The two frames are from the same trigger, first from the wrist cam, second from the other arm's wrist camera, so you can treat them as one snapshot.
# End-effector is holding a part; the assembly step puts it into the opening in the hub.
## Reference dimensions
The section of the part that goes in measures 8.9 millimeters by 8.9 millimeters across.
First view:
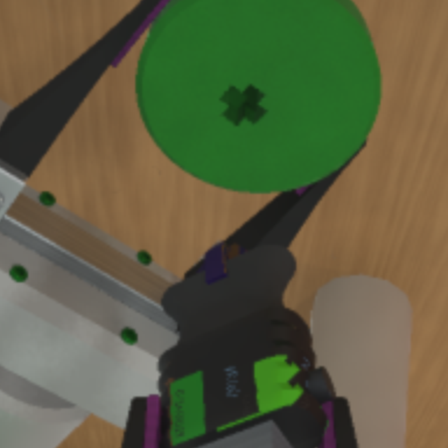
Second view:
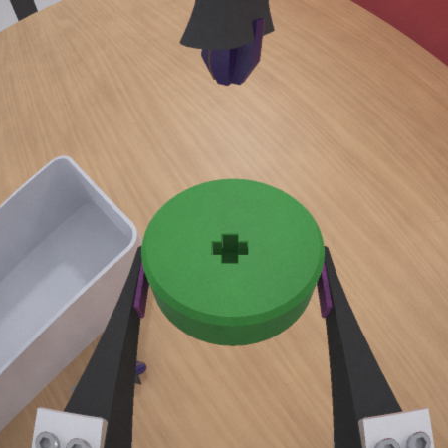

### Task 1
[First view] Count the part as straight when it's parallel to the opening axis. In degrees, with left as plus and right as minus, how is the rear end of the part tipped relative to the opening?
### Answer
-6°
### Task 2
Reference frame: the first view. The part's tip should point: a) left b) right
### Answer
b
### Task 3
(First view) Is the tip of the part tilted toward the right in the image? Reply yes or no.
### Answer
no
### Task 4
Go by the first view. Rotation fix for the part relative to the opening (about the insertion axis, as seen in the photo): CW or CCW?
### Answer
CCW
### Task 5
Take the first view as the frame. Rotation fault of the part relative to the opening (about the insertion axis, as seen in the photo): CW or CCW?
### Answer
CW
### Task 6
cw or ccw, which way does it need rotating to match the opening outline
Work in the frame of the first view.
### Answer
ccw
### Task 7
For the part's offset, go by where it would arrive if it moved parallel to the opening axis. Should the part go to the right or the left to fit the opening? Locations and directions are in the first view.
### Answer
It should go to the right.
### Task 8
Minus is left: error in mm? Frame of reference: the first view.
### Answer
-2 mm
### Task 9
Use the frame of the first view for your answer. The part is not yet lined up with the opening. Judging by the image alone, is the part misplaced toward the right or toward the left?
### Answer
Toward the left
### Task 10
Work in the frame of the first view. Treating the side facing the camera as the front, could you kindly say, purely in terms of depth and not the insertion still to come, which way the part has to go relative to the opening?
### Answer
Toward the front
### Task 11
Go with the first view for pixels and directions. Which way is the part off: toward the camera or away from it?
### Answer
Away from the camera, 2 mm.
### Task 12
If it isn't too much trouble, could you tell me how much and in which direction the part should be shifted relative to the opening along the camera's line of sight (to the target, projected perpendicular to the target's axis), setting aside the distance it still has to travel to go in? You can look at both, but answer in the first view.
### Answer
2 mm toward the camera
